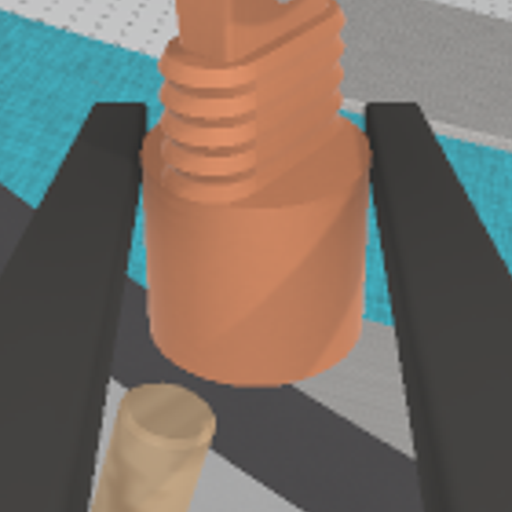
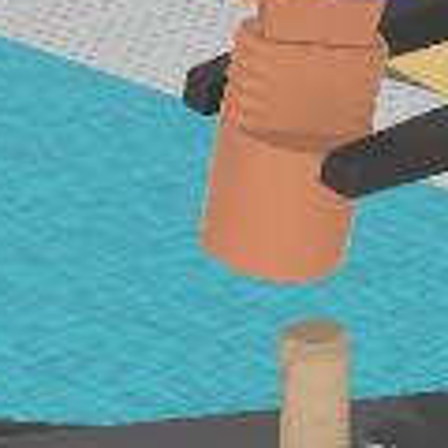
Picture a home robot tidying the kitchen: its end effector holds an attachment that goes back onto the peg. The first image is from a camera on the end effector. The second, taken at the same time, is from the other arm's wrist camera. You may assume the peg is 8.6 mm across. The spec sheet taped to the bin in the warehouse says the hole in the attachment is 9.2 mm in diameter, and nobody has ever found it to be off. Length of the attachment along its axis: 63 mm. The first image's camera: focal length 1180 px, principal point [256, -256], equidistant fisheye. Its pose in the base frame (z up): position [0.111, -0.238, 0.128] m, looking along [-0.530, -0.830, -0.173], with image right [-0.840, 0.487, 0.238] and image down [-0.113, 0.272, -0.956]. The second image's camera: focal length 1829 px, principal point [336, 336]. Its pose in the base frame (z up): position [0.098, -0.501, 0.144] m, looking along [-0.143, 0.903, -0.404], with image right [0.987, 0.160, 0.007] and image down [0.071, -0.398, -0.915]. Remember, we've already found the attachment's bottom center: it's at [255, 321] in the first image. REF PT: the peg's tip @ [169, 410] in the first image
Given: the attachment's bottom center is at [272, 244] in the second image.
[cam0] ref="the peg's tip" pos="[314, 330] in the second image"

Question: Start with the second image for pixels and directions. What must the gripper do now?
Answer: Swing the attachment's tail end 10° left and 9° to the far side, pivoting on its bottom. Move the attachment 5 mm right and 2 mm to the near side. Then slide it straight on.
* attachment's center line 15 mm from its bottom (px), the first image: [255, 173]
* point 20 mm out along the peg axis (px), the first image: [221, 233]
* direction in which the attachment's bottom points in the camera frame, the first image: [0.00, 0.99, 0.17]
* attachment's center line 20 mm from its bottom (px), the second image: [301, 94]
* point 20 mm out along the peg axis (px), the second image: [314, 173]
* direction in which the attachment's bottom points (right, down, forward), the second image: [-0.19, 0.82, 0.54]
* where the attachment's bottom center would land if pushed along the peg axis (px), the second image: [272, 324]
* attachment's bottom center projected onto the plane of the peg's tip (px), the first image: [227, 408]
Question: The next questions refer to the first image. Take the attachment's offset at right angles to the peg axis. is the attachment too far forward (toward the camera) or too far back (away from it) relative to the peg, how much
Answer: too far back, 3 mm
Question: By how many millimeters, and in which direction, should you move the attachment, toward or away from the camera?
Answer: 3 mm toward the camera
